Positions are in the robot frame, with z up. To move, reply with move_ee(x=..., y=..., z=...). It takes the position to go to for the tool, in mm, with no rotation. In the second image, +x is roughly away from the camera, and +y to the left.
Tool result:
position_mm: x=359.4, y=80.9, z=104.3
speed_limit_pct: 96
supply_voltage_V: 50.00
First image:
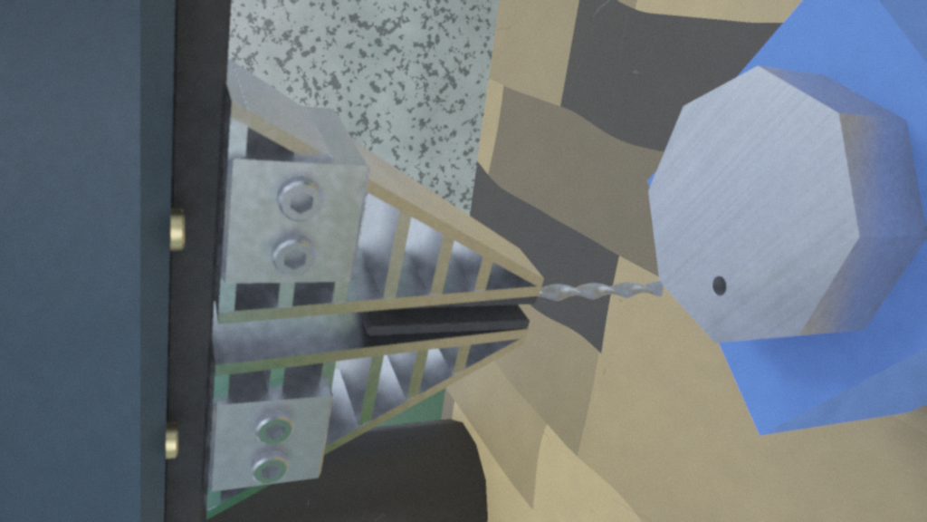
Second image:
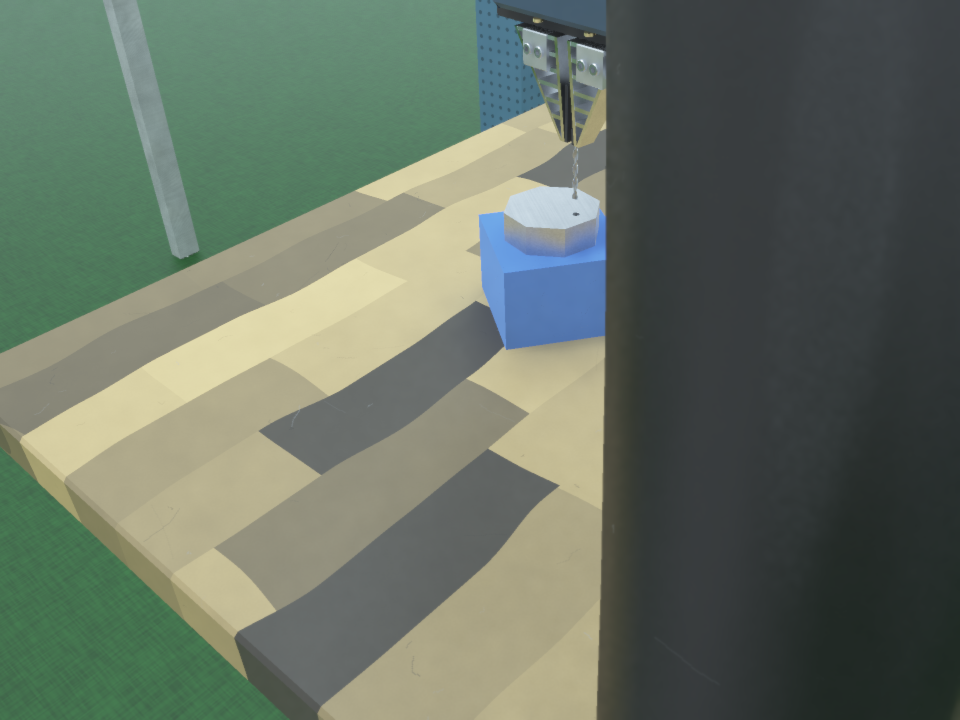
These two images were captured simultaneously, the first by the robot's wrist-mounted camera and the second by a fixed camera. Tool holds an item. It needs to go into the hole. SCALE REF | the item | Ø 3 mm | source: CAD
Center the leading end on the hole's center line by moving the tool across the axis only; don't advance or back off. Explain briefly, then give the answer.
Now at x=359.4, y=80.9, z=104.3
Move by x=4.0, y=-0.6, z=0.0
x: 359.4 + 4.0 = 363.4
y: 80.9 - 0.6 = 80.3
z: 104.3 + 0.0 = 104.3
Answer: move_ee(x=363.4, y=80.3, z=104.3)
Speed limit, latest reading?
96%
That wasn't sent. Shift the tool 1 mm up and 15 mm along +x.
move_ee(x=374.4, y=80.9, z=105.3)
